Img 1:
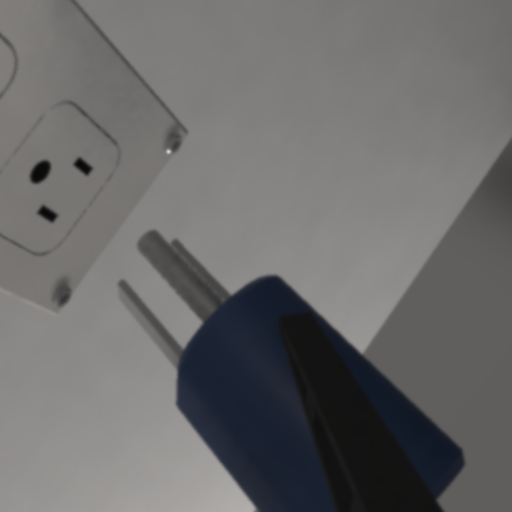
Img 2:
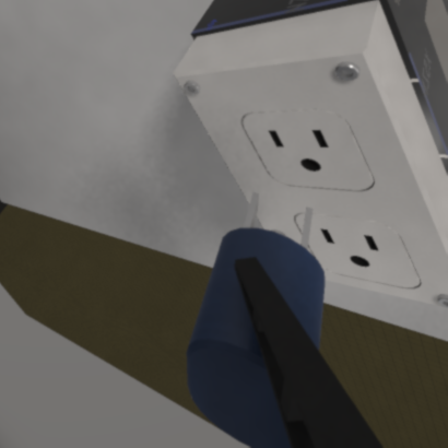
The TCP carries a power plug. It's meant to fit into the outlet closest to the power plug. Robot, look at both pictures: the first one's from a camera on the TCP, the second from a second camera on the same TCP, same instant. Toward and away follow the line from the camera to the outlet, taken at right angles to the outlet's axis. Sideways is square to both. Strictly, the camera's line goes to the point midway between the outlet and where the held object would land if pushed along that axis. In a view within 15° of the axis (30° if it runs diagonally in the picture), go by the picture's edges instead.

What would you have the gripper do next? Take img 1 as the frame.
Tilt the power plug's tail end 8 degrees up in the image and 6 degrees toward the camera, pivoting on its leading end. Roll it 23 degrees counterclockwise, as seen from its tail end. Move the power plug 0.8 mm down in the image and 0.8 mm away from the camera. Then guide it straight in.

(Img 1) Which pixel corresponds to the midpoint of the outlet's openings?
(54, 181)

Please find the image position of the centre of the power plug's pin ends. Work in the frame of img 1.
(145, 254)

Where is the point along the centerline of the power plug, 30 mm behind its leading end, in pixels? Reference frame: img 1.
(282, 405)

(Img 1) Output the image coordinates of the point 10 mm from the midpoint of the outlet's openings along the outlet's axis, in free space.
(86, 209)

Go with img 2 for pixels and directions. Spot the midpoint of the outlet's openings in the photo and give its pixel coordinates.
(303, 151)

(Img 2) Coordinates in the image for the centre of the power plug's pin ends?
(279, 220)

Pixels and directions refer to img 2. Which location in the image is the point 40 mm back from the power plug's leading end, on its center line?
(250, 362)

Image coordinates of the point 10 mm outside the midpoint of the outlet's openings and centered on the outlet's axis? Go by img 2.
(295, 175)

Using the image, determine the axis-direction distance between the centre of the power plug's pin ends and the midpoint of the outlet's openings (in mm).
25.9 mm

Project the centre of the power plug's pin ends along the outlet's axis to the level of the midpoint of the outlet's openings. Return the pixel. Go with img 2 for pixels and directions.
(301, 152)

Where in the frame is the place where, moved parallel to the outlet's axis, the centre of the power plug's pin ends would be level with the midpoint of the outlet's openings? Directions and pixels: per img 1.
(55, 177)
